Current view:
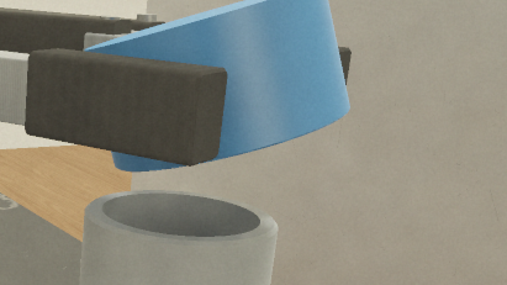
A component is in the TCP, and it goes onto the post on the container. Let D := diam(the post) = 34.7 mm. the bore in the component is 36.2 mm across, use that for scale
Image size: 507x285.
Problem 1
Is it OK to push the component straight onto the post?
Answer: No. Tilt the component's back end 19° to the right, pivoting on its lower end. Move the component 6.8 mm to the left and 3.4 mm further from the camera. Then push it straight on.
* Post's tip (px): [179, 213]
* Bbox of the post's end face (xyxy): [88, 190, 273, 241]
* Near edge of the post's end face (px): [175, 239]
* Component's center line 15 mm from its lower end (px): [208, 52]
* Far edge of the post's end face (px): [183, 191]
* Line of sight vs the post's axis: 75°
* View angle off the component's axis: 81°
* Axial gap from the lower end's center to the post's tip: 15.3 mm
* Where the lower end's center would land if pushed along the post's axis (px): [217, 222]
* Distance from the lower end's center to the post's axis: 7.6 mm
